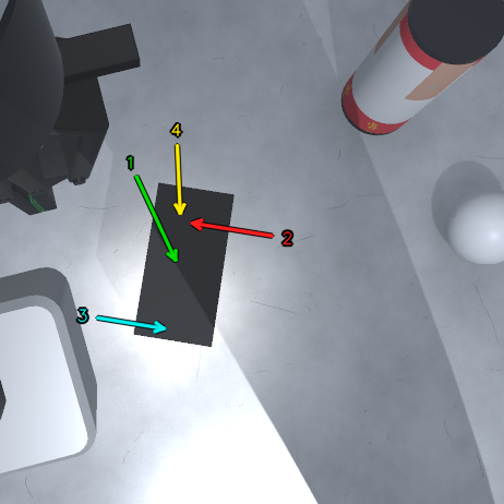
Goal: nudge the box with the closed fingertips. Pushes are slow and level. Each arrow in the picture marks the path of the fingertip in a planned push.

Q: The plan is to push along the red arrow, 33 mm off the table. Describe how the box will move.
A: It slides, and turns counterclockwise by about 45° (seen from above).
